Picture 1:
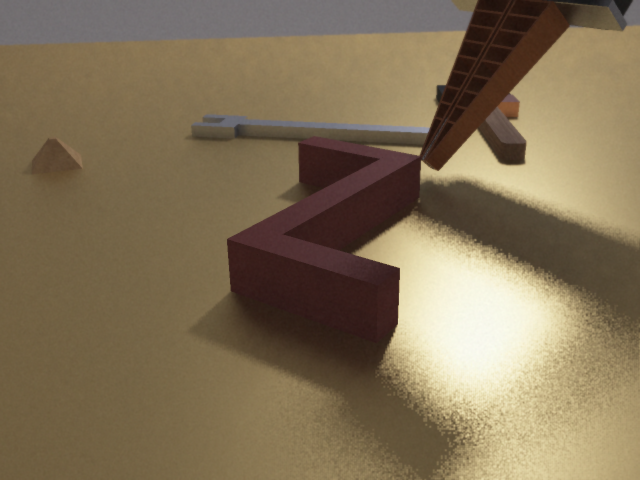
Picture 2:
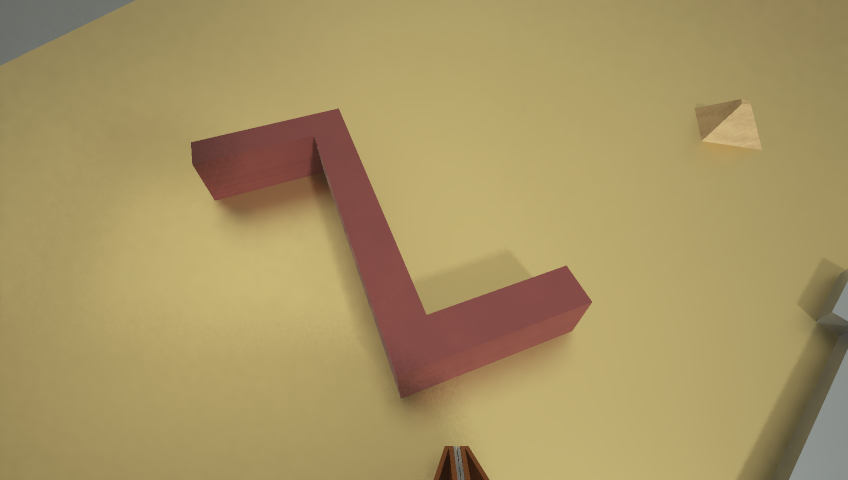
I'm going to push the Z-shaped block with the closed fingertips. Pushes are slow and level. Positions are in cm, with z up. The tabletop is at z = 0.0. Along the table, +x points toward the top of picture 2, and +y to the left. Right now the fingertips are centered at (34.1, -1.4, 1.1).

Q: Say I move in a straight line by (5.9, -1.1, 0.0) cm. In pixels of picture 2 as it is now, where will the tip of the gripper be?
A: (475, 307)

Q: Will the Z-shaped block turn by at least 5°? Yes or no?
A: Yes

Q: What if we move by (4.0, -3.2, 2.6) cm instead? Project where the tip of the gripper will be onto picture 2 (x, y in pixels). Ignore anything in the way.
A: (548, 321)
